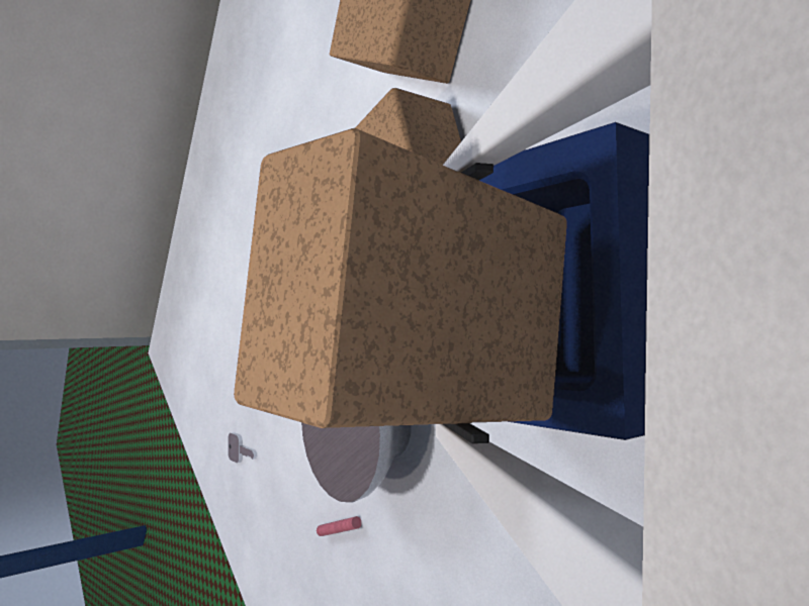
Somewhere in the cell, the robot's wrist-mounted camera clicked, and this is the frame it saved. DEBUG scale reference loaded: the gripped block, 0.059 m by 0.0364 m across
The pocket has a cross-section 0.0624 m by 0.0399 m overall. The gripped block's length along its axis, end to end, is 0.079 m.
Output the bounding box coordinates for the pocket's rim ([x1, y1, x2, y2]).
[486, 174, 591, 385]

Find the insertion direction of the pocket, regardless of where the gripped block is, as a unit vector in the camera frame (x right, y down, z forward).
[0.79, 0.01, 0.61]

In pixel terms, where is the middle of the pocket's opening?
(534, 283)

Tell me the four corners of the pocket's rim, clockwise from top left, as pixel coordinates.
(486, 198), (585, 174), (591, 385), (490, 377)

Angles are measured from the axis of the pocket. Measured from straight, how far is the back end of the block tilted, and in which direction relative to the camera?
6°, toward the camera

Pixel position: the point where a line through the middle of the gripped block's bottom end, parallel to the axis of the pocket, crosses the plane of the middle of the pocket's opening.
(537, 315)

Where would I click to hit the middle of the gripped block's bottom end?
(507, 315)

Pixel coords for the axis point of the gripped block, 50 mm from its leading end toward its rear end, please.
(389, 293)

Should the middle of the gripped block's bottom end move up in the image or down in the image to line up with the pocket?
Up

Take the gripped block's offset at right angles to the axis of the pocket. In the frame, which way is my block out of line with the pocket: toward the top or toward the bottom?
bottom

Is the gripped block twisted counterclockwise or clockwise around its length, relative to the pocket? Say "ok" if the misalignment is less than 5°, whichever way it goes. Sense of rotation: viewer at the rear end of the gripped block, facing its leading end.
ok

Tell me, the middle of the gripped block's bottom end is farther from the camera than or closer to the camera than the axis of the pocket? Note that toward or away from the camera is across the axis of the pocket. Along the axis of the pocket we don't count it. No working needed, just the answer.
Closer

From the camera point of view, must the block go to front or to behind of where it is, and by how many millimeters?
To behind, 2 mm

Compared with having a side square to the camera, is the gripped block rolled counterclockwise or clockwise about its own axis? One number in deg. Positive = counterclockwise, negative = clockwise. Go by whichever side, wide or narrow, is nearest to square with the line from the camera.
7

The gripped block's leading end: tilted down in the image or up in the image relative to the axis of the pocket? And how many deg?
Down, 6°
